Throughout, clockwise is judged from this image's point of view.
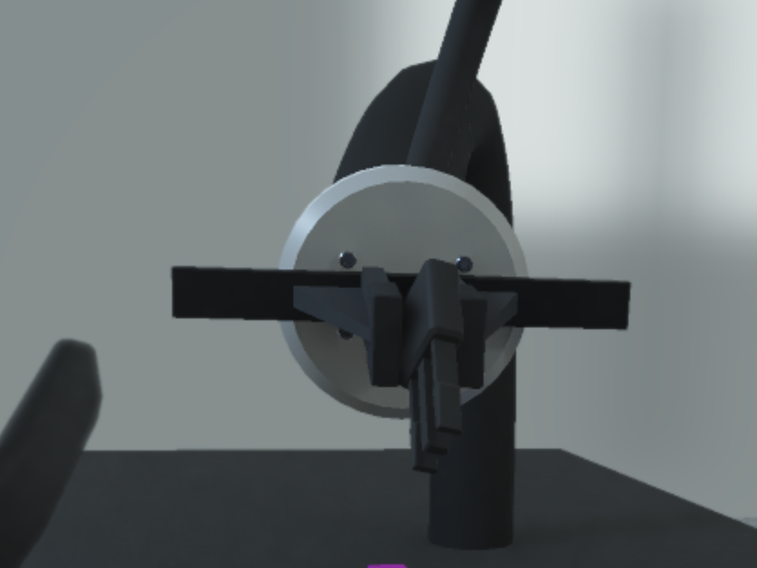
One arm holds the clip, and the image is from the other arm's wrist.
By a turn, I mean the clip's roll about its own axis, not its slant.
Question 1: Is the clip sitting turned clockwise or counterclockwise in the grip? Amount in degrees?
Clockwise, 17 deg

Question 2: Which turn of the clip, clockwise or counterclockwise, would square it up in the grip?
Counterclockwise
